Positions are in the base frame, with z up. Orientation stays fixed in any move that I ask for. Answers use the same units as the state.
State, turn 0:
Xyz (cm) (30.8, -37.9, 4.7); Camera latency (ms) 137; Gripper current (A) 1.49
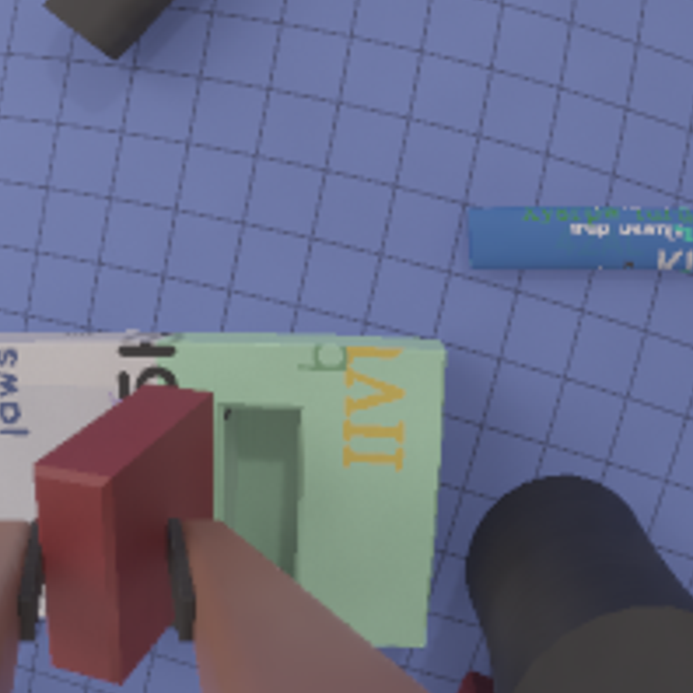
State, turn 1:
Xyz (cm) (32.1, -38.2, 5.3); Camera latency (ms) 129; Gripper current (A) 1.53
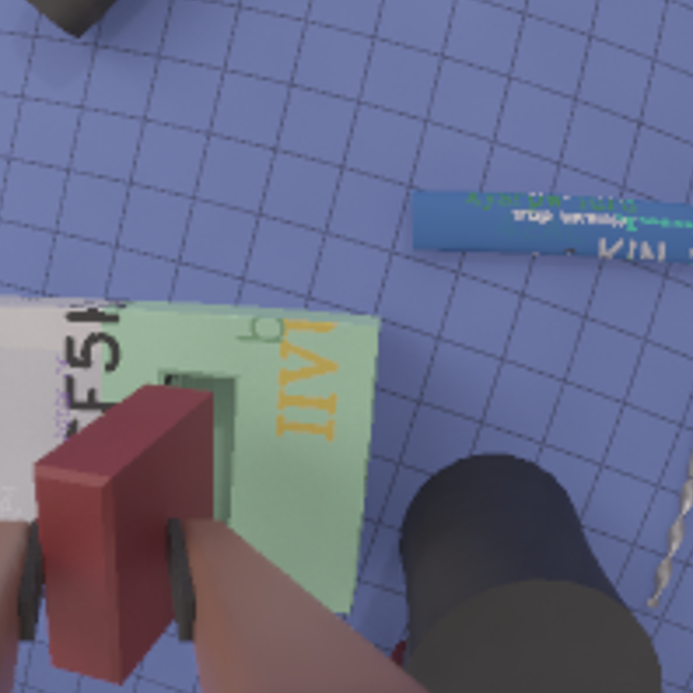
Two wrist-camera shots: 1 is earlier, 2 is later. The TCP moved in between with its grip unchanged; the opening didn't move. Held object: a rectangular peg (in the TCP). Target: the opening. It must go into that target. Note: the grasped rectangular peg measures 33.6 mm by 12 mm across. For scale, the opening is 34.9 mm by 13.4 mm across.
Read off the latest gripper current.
1.53 A
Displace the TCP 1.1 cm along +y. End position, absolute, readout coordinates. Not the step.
(32.1, -37.1, 5.3)
